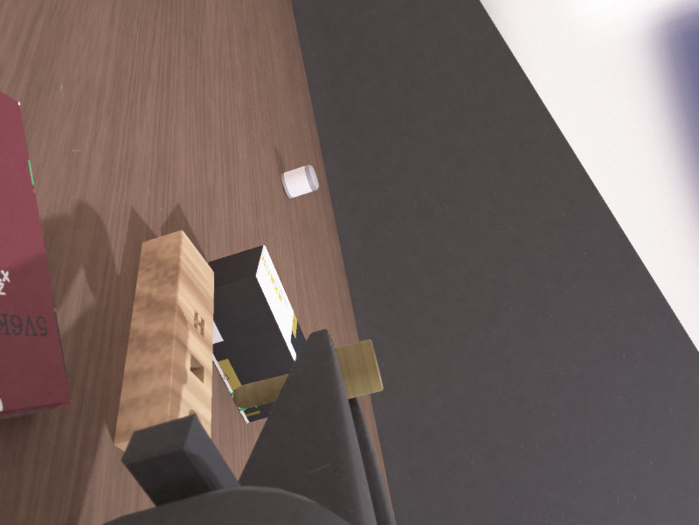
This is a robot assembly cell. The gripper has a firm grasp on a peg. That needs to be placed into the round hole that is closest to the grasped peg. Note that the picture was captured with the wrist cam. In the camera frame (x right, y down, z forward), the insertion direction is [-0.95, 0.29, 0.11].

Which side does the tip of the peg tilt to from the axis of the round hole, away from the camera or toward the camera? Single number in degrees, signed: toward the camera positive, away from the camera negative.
7
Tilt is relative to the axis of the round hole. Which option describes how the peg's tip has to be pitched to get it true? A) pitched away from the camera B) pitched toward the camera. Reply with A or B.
A
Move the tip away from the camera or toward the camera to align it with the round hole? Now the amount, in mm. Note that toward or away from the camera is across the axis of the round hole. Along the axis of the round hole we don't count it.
0.7 mm toward
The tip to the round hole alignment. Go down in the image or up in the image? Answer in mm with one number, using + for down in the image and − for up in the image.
3.1
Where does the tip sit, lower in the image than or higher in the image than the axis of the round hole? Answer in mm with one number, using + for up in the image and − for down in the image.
3.1
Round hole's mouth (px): x=195, y=420
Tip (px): x=233, y=399
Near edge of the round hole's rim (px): x=189, y=422
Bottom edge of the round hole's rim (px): x=197, y=432
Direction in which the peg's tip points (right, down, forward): [-0.97, 0.23, -0.01]
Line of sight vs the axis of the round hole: 65°
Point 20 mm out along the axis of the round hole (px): x=255, y=404
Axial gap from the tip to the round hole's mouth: 13.3 mm
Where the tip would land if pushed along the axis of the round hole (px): x=194, y=410
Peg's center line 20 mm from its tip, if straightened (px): x=294, y=382
